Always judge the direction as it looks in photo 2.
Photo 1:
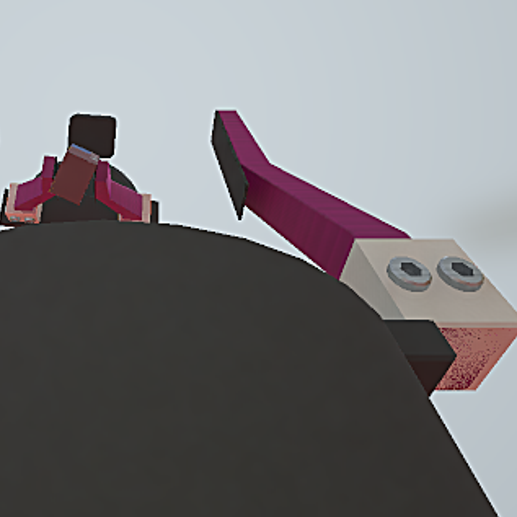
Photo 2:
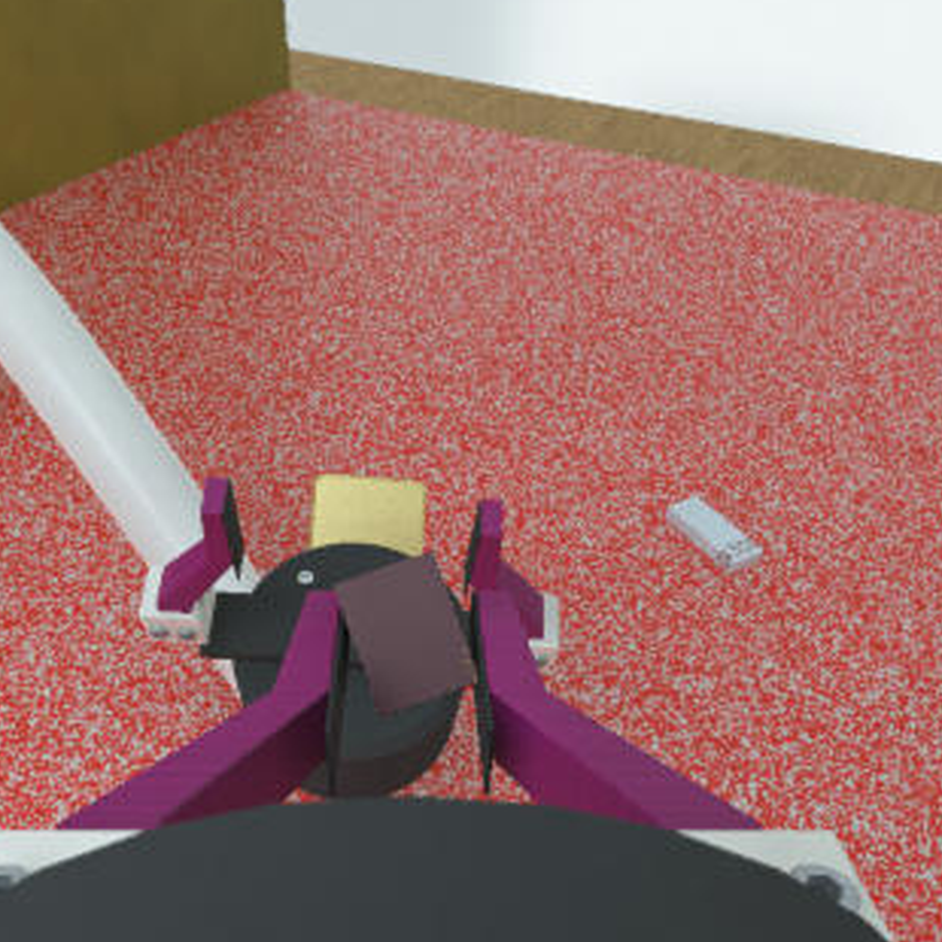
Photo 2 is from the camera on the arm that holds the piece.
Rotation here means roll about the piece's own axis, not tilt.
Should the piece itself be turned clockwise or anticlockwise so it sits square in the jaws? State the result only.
clockwise

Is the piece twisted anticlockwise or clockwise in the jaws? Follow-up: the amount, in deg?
anticlockwise, 20°
